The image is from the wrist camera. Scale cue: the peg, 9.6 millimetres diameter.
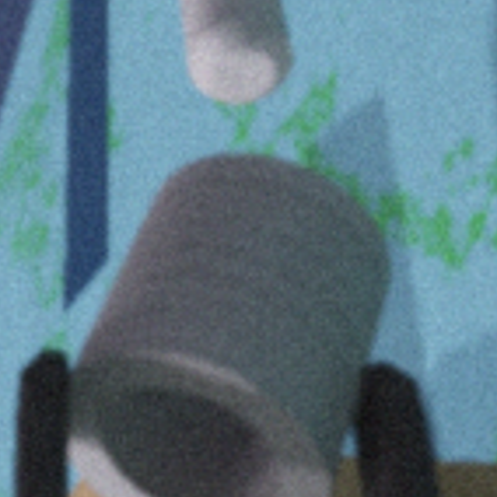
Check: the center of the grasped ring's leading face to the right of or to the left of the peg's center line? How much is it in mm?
0 mm

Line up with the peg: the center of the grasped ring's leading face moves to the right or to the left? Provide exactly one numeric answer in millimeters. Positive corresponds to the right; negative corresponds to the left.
0

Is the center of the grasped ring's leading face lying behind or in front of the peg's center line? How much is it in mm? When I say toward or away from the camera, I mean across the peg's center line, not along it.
Behind, 1 mm

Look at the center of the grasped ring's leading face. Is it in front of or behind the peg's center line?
Behind

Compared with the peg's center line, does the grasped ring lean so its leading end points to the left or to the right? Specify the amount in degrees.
Right, 21°

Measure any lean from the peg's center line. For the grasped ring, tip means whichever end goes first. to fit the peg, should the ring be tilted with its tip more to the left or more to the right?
left
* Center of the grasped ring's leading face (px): x=268, y=247
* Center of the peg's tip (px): x=243, y=74
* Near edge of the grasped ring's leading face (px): x=253, y=150
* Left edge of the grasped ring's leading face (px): x=152, y=234
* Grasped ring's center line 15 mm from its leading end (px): x=214, y=387
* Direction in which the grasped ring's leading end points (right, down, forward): [0.36, -0.54, 0.76]
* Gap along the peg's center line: 21 mm
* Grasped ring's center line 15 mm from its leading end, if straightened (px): x=293, y=394
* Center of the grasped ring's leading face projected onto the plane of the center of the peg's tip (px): x=241, y=87
